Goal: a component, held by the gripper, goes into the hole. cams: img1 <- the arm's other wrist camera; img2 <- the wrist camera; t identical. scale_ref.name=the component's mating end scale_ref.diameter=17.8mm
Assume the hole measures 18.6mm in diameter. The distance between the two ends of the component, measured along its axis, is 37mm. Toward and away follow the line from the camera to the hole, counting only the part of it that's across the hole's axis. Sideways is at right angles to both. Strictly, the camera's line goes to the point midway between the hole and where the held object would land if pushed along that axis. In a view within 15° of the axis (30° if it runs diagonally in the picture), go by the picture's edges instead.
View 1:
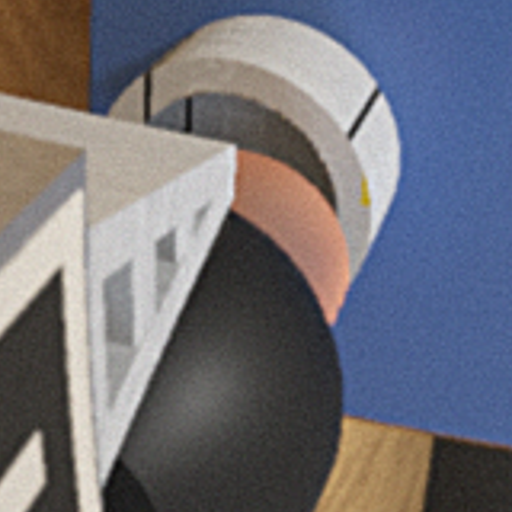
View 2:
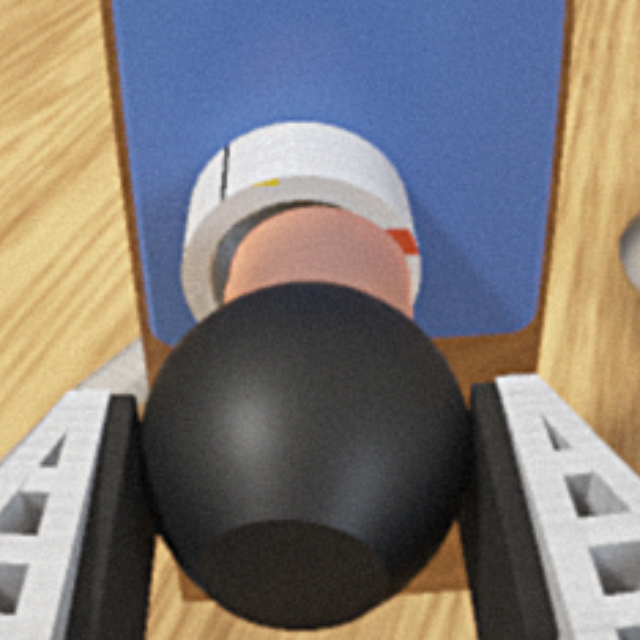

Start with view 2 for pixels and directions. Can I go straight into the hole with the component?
Not yet. Tilt the component's tail end 5° right, pivoting on its tip. Move the component 0.20 cm left and 0.30 cm away from the camera. Then push it straight in.
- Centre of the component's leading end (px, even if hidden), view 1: [245, 251]
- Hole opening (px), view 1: [228, 198]
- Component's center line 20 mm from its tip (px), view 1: [157, 368]
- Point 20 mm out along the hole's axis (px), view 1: [139, 321]
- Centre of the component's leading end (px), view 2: [321, 279]
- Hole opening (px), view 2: [301, 278]
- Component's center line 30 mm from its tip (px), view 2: [299, 505]
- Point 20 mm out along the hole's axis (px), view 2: [305, 408]
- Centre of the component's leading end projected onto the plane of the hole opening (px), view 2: [319, 253]
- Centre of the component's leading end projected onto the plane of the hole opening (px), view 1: [261, 226]
